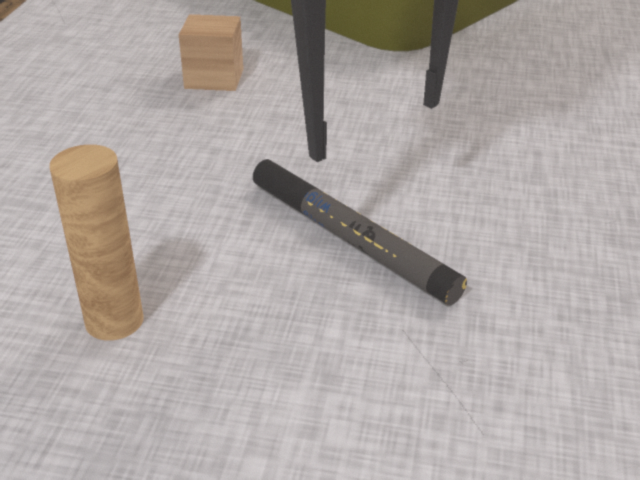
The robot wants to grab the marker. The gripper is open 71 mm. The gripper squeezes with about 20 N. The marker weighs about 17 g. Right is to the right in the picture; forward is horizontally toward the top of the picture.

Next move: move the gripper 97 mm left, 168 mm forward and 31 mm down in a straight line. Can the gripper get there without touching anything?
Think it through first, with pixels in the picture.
Path of the gripper's tip: (377, 131) to (216, 41)
Height above the table: 61 mm to 30 mm
Nothing is in the way.
Answer: Yes.
